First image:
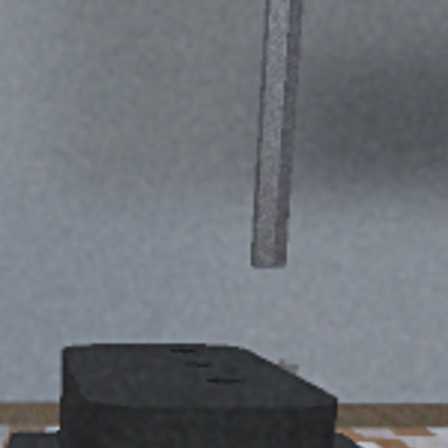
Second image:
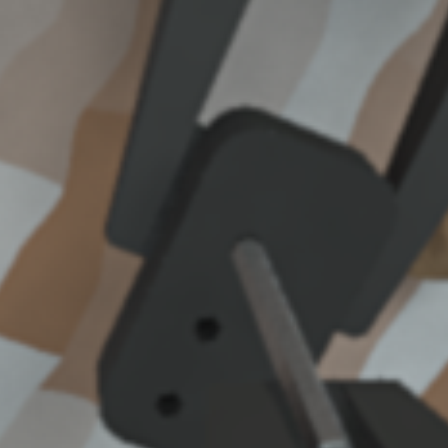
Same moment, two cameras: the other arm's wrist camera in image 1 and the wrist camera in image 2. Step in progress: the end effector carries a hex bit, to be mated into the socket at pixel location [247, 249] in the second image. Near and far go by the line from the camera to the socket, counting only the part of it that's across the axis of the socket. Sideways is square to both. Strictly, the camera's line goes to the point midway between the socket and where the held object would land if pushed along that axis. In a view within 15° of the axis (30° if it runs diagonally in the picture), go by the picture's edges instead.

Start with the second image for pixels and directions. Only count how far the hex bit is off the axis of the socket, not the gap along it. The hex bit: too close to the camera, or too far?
Too close
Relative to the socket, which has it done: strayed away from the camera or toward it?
toward
